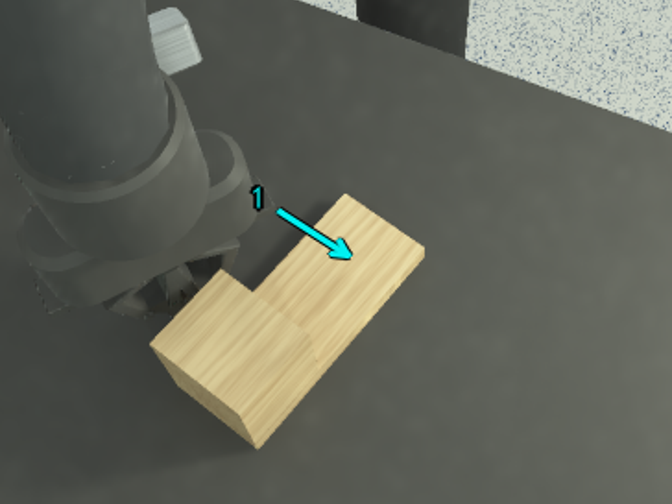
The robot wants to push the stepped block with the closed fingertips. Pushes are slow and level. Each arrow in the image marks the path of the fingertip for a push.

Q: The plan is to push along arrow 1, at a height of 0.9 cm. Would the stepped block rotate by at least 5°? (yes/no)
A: yes
